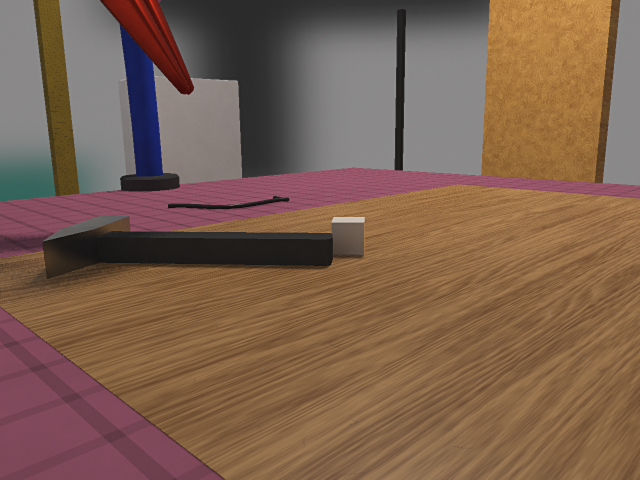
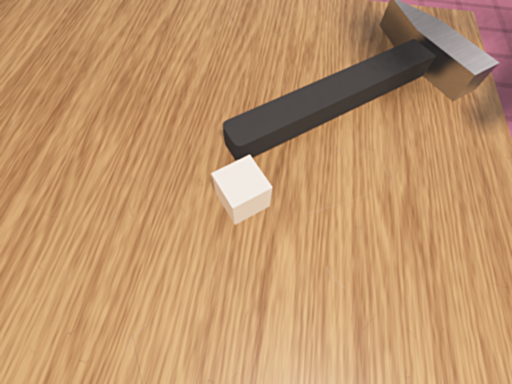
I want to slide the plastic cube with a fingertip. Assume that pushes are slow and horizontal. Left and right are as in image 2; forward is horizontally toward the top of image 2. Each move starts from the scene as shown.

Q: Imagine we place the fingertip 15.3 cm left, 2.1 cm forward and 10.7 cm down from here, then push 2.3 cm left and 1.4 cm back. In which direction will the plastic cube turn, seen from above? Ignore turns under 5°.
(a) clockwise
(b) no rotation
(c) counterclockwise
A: c

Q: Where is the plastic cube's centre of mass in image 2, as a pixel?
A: (242, 190)

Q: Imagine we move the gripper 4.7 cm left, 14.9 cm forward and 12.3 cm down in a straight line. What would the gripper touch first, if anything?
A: The hammer
